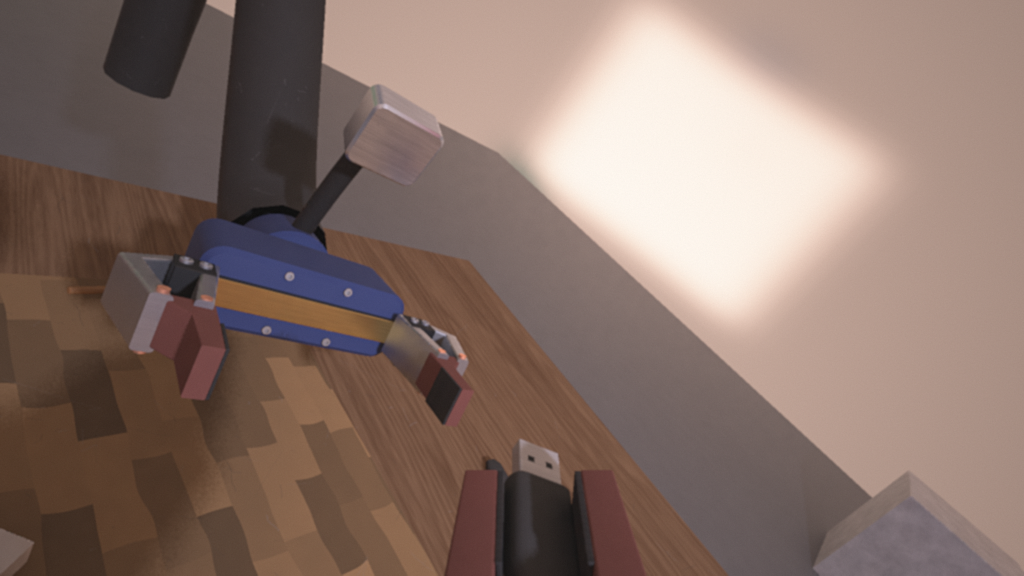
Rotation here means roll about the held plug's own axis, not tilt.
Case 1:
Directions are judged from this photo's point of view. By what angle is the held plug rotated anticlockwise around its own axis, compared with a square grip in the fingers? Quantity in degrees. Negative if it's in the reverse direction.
-28

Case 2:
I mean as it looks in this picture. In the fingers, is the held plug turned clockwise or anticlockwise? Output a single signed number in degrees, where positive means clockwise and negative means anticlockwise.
28

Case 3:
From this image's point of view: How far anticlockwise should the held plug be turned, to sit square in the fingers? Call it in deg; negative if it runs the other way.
28
